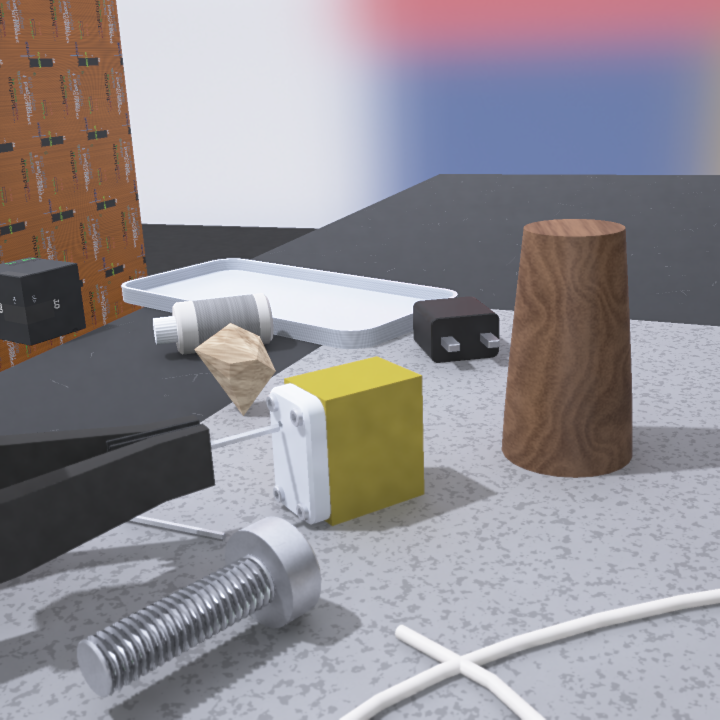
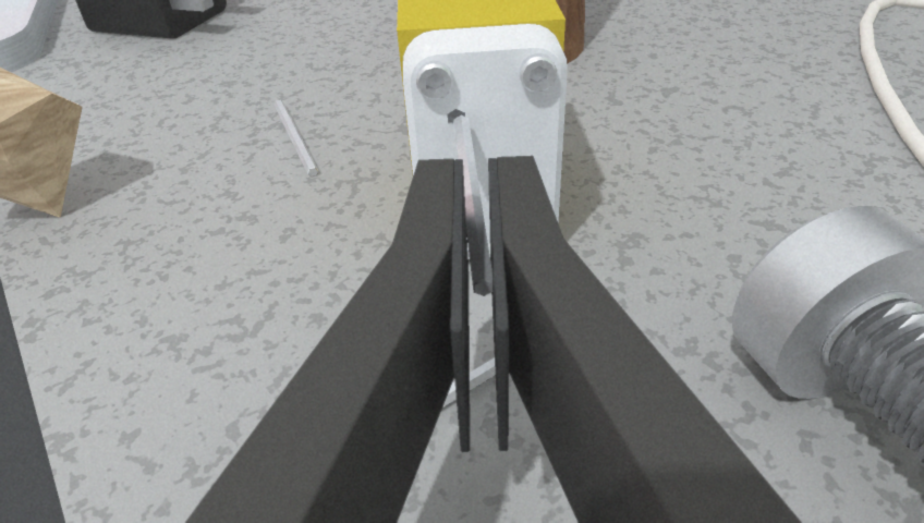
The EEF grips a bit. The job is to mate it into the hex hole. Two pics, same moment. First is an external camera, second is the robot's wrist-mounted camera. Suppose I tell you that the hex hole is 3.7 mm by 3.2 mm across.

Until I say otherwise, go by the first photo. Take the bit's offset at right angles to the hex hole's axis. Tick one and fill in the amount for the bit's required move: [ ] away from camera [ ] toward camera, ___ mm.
Away from camera, 0.6 mm
